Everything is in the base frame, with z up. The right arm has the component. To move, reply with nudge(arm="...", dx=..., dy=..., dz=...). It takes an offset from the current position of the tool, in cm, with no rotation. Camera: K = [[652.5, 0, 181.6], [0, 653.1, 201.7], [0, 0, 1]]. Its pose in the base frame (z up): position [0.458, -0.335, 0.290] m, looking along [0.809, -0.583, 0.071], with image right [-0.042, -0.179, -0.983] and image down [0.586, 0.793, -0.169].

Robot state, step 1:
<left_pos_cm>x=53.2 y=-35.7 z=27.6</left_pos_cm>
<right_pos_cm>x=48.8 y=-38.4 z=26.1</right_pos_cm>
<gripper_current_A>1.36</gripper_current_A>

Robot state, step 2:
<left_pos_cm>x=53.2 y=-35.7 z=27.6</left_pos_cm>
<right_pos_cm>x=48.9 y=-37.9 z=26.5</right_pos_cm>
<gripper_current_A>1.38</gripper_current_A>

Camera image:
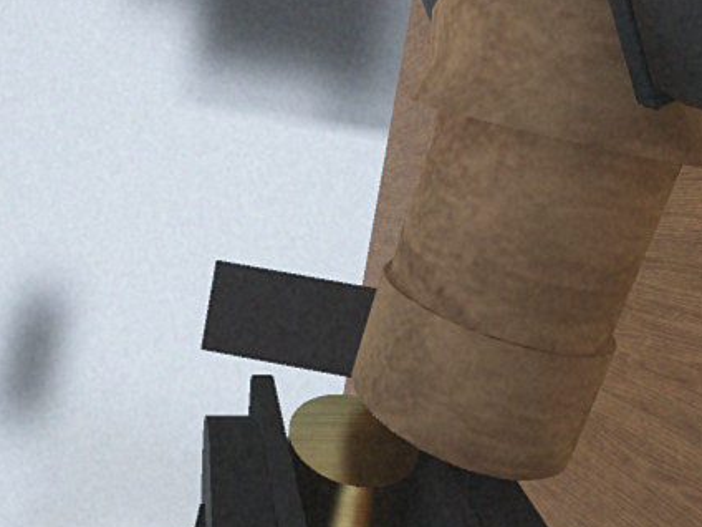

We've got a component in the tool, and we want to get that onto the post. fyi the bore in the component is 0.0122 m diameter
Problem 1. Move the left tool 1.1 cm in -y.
nudge(arm="left", dx=0.0, dy=-1.1, dz=0.0)
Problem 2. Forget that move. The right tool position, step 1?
x=48.8 y=-38.4 z=26.1
